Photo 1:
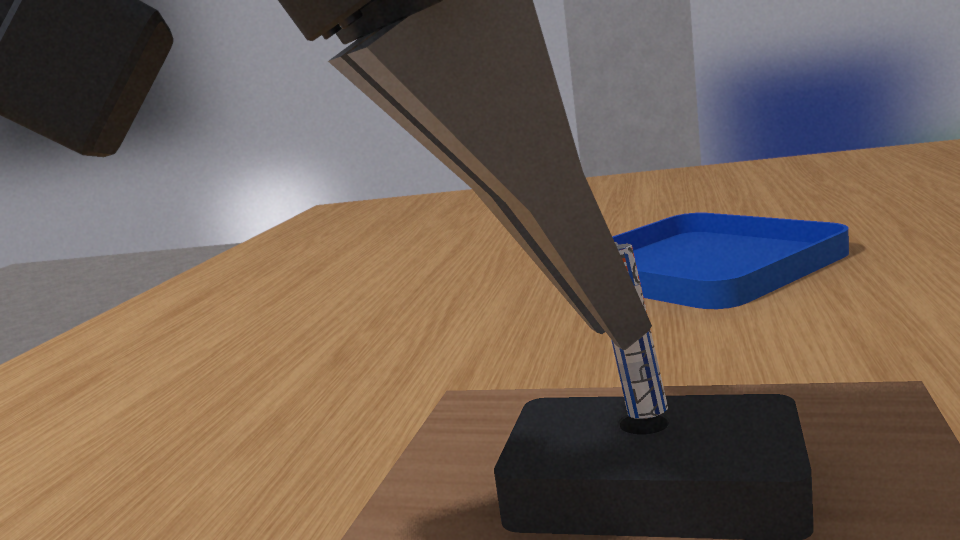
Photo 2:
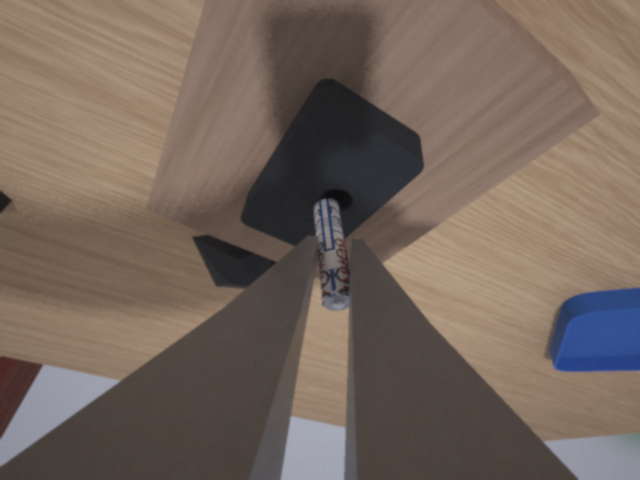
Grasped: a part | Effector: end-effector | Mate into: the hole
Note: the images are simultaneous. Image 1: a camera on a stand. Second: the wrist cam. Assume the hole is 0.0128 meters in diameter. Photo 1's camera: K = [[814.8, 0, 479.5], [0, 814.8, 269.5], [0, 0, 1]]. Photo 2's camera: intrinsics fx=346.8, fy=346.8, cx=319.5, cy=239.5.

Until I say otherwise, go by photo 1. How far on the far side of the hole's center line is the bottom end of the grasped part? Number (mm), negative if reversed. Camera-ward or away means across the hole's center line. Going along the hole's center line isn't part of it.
-3.6

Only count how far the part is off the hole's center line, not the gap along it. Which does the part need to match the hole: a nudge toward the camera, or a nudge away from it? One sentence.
It needs a nudge away from the camera.

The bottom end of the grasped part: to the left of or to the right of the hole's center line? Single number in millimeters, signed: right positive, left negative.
+1.4

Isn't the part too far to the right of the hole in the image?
Yes

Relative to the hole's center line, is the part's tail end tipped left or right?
Left

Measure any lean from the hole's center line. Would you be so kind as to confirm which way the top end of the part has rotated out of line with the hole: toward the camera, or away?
Away

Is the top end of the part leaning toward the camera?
No

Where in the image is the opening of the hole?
(643, 422)

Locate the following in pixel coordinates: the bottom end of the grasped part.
(648, 412)

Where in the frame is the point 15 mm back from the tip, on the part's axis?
(635, 357)

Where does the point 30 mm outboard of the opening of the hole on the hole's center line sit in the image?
(633, 316)

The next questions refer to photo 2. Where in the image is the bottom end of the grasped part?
(326, 208)

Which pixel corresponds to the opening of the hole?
(337, 200)

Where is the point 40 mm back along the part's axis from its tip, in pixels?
(337, 292)

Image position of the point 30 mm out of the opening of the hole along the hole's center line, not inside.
(331, 261)

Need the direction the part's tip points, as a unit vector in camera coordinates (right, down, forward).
[-0.07, -0.75, 0.66]

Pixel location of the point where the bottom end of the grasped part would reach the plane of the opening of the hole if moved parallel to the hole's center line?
(327, 199)

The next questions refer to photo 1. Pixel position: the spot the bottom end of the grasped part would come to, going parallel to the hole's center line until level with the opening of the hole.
(649, 428)
